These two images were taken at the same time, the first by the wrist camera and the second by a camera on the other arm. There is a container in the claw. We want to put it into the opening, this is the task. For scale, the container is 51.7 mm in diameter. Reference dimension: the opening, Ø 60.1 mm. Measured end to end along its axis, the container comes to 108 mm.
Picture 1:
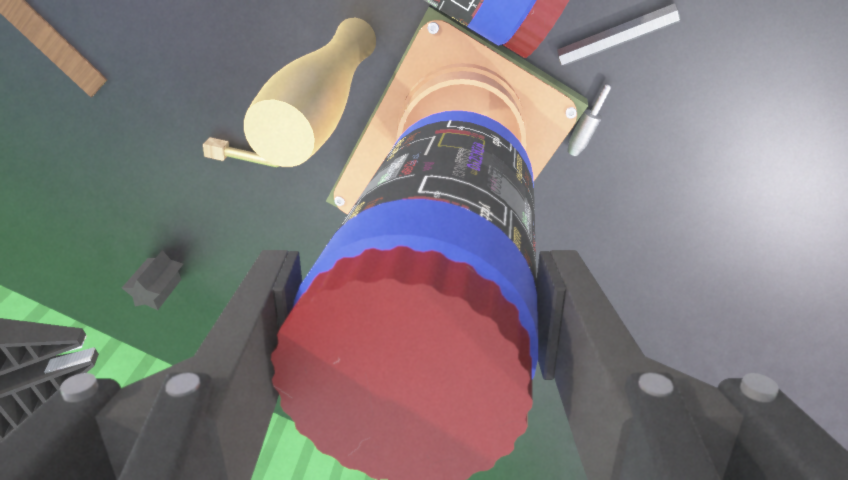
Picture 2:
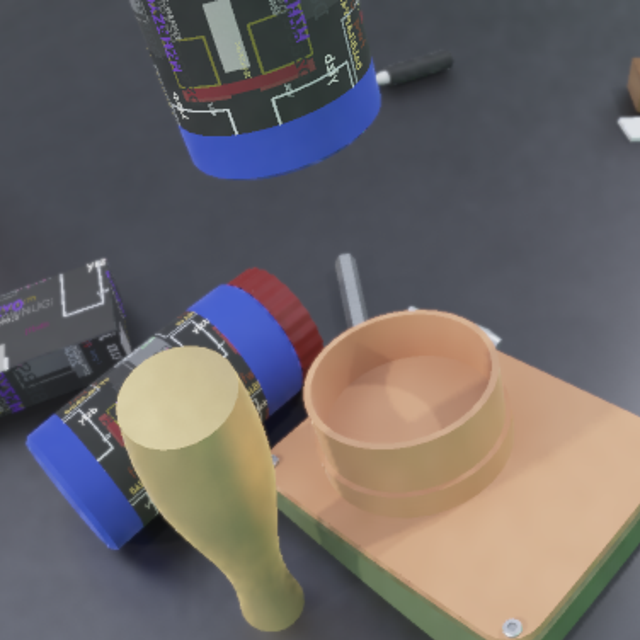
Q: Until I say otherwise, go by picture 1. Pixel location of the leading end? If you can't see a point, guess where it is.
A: (458, 182)
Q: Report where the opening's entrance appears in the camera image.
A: (460, 145)
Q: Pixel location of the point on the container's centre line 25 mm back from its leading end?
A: (450, 211)
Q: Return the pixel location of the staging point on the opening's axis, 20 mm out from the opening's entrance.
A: (460, 158)
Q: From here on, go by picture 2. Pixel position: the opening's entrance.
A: (399, 373)
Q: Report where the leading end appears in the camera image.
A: (286, 127)
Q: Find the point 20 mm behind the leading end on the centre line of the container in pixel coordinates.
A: (265, 61)
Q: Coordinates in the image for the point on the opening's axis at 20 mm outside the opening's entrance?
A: (387, 326)
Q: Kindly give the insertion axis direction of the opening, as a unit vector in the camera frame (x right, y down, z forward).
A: [0.11, 0.69, 0.72]
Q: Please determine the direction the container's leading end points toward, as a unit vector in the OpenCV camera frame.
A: [0.11, 0.62, 0.78]
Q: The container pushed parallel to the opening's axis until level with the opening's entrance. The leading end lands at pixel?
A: (358, 372)
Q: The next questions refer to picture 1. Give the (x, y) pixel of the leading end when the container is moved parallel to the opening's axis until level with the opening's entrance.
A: (460, 117)
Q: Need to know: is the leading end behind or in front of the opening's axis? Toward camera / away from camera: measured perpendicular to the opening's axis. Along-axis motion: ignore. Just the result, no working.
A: In front
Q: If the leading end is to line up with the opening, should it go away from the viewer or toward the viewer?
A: Away
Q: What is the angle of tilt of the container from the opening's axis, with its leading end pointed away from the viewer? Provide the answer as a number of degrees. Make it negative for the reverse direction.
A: -1
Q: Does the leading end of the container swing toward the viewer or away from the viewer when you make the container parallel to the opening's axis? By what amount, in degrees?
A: 1° away
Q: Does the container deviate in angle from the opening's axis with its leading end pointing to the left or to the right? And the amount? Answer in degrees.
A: 5° right
